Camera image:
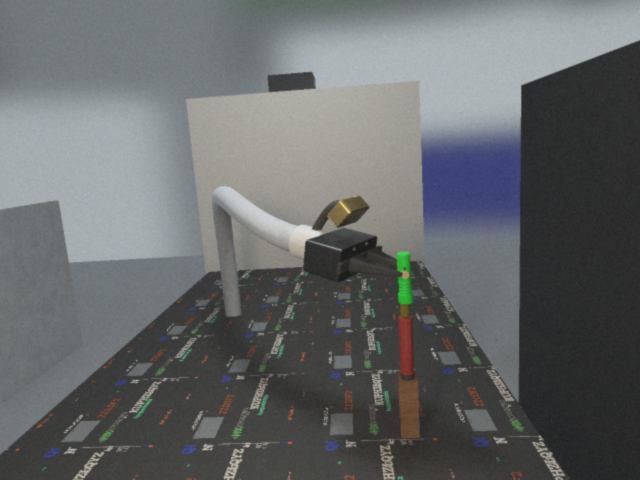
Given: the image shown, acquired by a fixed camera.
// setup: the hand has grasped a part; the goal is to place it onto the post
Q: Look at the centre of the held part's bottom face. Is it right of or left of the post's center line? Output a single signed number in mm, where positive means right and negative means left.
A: 2
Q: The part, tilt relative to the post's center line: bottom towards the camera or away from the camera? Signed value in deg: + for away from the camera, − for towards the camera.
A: 2.1
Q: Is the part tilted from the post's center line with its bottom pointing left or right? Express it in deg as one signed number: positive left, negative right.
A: -1.1
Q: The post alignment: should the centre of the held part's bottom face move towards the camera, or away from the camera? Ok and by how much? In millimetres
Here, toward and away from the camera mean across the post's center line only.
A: Unclear from this view: probably between 14 mm towards and 2 mm away. I'd look again from closer, or from another side.
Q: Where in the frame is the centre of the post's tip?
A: (404, 303)
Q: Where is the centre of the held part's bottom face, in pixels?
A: (406, 301)
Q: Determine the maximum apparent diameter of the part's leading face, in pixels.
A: 15 px
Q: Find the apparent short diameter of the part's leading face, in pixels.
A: 5 px
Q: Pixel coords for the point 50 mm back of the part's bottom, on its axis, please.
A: (404, 265)
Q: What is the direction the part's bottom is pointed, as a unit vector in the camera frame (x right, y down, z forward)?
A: [0.09, 0.97, 0.20]
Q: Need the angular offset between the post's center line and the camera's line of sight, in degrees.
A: 70.8 degrees
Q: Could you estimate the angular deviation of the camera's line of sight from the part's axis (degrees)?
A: 68.9 degrees
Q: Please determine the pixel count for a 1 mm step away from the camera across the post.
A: 0.3
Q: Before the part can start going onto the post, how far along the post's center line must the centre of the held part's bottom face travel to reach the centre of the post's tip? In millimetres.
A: 2 mm
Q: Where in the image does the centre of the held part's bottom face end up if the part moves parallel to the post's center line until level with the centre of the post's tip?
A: (406, 303)
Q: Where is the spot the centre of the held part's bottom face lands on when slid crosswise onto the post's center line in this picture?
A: (404, 302)
